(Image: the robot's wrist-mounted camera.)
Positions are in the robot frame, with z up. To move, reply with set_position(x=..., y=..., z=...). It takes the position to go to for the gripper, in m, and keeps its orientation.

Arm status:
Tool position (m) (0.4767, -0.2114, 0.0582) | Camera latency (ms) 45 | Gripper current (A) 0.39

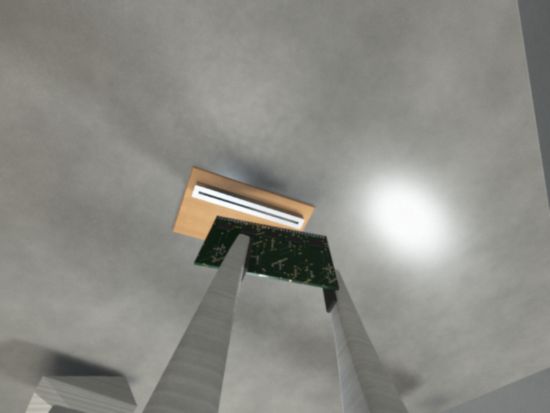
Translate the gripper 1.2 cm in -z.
set_position(x=0.4767, y=-0.2114, z=0.0462)

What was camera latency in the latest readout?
45 ms

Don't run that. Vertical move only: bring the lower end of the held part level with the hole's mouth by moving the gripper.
set_position(x=0.4767, y=-0.2114, z=0.0418)
